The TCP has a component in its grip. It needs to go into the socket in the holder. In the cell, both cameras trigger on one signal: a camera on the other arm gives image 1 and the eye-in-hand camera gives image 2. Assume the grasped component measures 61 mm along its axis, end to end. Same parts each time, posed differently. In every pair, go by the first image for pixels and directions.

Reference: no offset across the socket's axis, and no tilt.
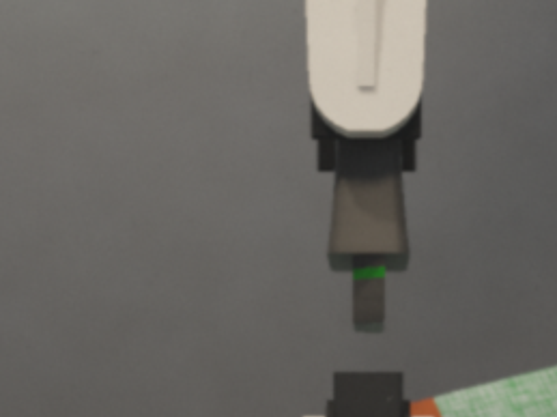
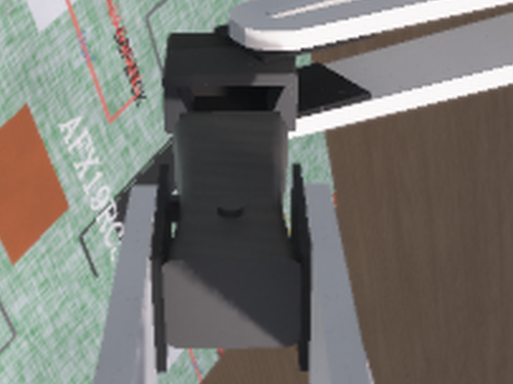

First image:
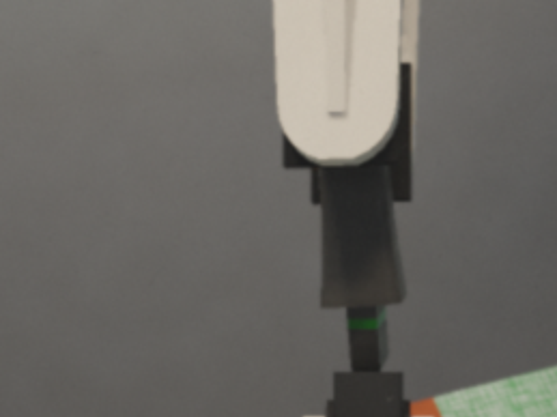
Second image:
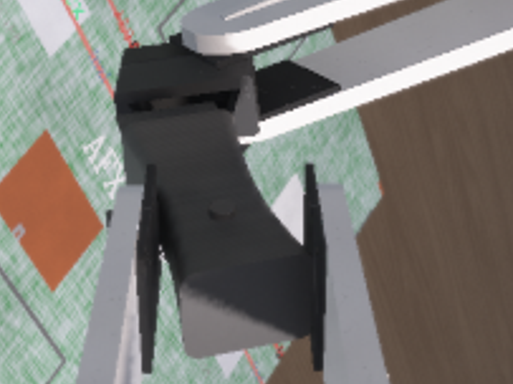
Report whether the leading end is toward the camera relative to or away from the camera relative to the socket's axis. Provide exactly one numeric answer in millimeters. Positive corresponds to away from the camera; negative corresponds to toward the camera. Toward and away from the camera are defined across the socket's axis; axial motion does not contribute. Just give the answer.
4.2
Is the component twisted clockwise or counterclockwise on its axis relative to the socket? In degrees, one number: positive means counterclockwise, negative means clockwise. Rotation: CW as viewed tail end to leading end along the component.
-6
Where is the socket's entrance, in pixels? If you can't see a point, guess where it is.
(368, 376)

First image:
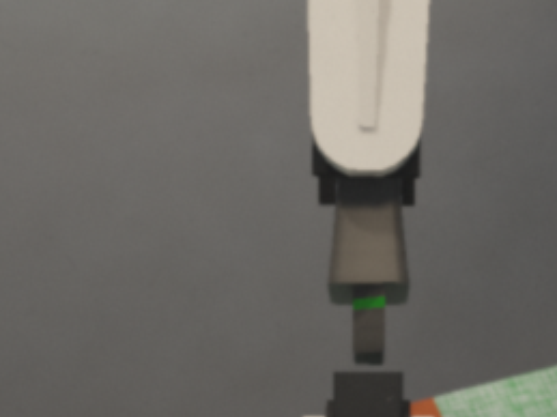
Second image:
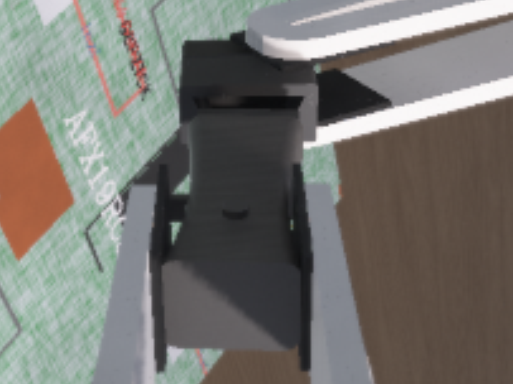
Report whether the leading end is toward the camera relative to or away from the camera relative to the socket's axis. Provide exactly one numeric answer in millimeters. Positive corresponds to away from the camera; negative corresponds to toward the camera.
0.0
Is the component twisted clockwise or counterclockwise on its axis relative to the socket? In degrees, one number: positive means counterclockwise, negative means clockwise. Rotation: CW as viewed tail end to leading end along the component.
0
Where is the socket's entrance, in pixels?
(368, 376)

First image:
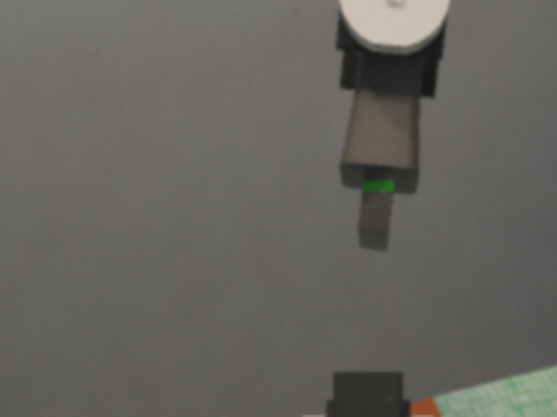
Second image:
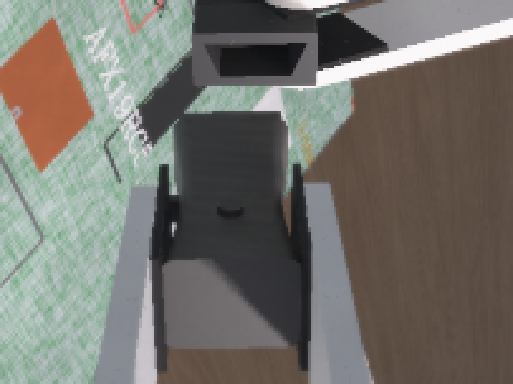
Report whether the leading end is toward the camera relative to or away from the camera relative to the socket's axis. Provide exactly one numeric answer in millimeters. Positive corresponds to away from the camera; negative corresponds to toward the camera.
4.9
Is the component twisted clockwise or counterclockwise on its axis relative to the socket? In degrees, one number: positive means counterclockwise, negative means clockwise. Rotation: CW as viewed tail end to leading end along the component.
0
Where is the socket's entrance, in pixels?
(368, 376)

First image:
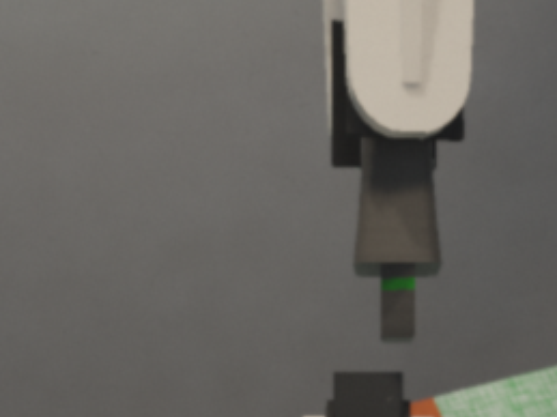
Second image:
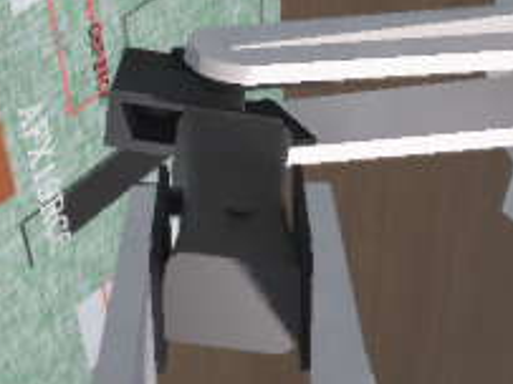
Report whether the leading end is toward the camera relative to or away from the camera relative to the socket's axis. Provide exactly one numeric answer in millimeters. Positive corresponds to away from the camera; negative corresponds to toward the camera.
-11.2
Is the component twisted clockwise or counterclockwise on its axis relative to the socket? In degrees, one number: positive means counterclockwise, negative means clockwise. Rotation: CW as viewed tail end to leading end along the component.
-1
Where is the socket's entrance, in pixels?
(368, 376)

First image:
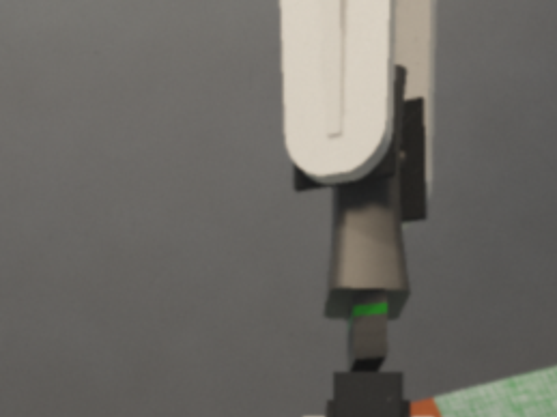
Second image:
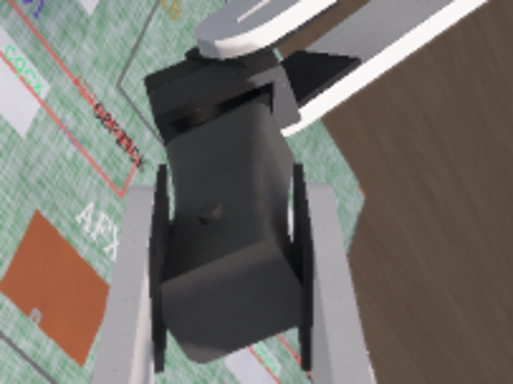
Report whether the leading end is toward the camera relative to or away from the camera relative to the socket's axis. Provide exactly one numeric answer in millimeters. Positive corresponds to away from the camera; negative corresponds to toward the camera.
0.1
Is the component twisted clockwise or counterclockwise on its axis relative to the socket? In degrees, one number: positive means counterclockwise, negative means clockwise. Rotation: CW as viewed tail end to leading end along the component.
7
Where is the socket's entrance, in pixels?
(368, 376)
